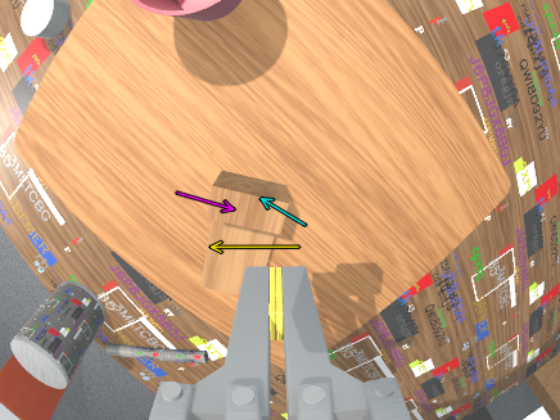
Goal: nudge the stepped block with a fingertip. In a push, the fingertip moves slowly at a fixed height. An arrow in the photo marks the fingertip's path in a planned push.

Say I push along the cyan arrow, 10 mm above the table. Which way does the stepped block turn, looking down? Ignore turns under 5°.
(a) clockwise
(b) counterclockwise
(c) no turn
b
